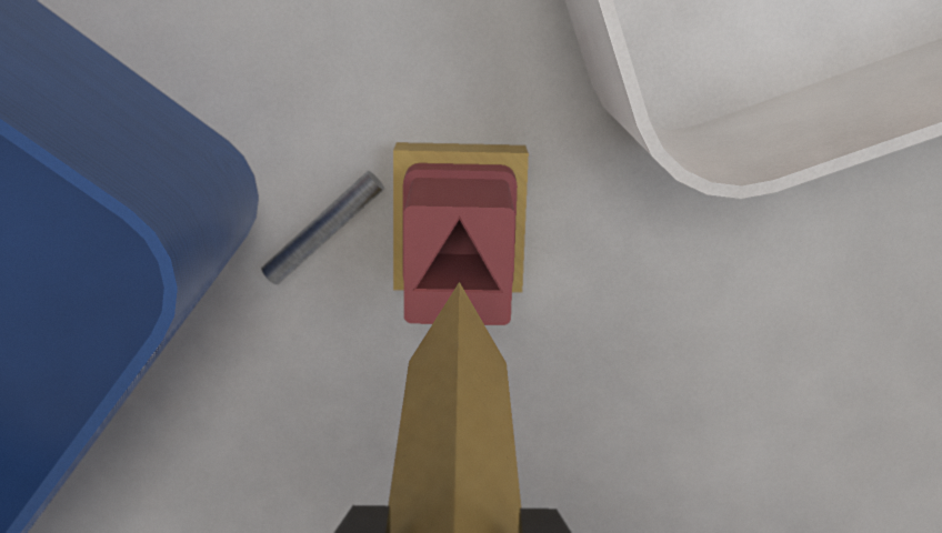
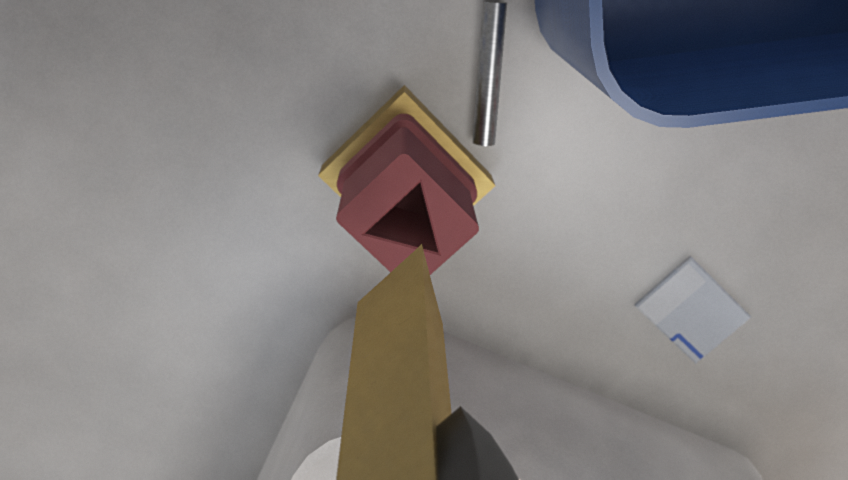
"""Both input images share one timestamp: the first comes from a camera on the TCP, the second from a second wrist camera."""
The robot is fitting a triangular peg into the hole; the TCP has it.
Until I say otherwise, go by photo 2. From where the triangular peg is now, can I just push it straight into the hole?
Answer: Yes. It's lined up and straight, so guide it straight in.
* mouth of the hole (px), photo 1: (458, 267)
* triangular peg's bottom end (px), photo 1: (458, 335)
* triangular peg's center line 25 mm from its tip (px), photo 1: (457, 397)
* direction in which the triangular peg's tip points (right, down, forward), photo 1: [-0.01, -0.31, 0.95]
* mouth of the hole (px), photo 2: (407, 223)
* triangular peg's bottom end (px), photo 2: (407, 290)
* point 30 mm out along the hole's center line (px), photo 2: (408, 271)
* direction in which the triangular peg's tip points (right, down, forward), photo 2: [-0.02, -0.35, 0.94]
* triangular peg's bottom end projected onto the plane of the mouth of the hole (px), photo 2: (406, 224)
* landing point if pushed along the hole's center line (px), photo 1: (459, 267)
